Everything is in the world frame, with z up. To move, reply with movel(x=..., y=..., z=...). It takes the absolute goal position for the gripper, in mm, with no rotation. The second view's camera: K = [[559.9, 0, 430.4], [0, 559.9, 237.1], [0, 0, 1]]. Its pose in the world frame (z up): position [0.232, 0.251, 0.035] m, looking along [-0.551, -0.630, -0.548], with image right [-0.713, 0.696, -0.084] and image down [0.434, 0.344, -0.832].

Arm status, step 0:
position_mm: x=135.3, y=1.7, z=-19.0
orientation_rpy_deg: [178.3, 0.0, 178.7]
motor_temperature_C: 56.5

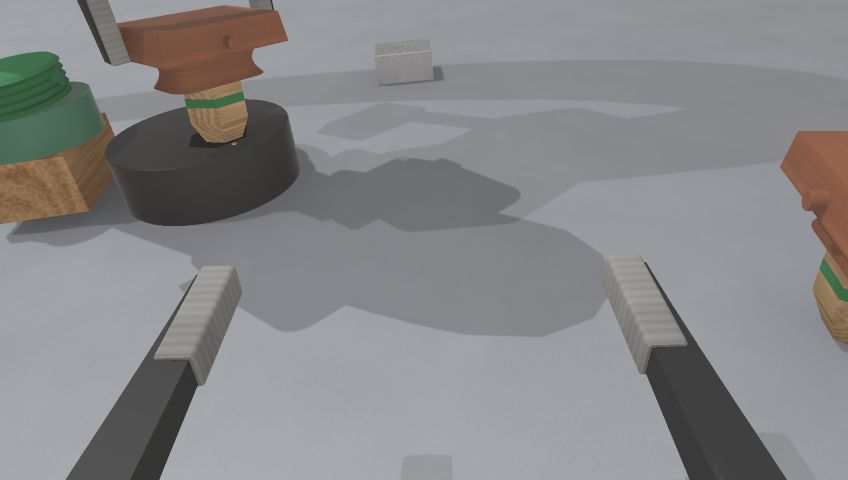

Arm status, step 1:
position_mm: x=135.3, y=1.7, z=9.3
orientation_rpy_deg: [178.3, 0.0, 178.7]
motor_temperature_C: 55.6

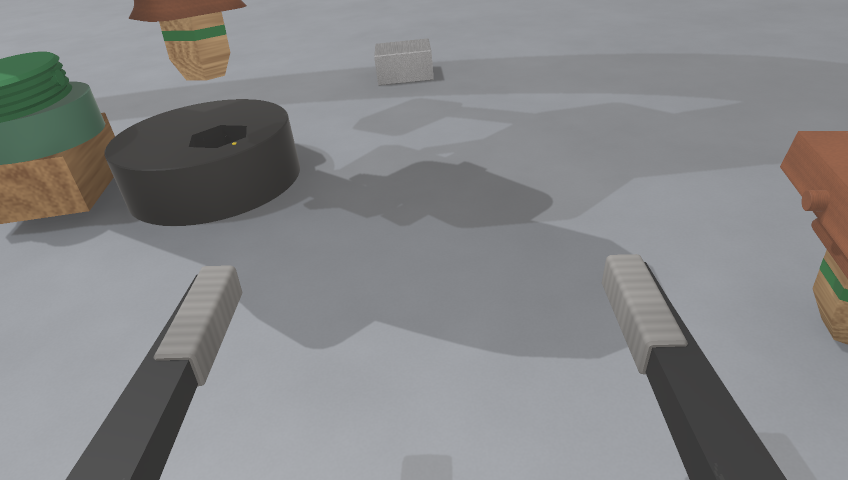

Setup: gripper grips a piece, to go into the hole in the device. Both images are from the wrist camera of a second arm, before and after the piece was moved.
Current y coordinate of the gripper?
1.7

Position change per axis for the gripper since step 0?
x=0.0, y=0.0, z=28.3
